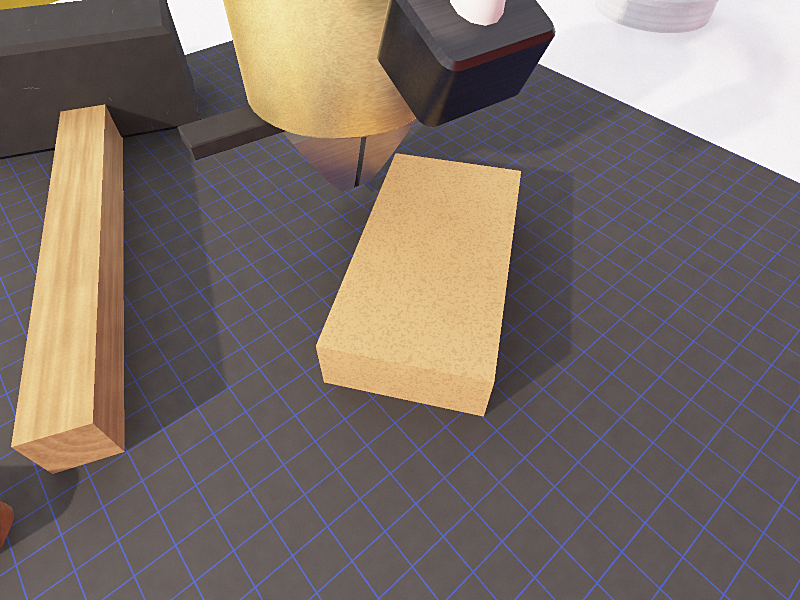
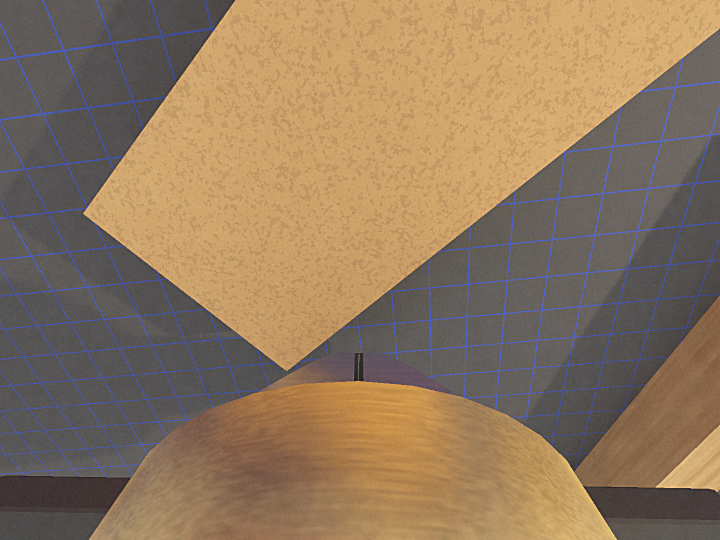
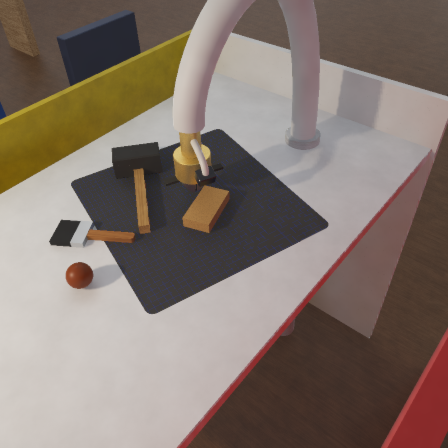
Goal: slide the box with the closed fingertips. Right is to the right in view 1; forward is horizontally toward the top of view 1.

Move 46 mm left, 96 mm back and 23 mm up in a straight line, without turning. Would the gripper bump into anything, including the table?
No
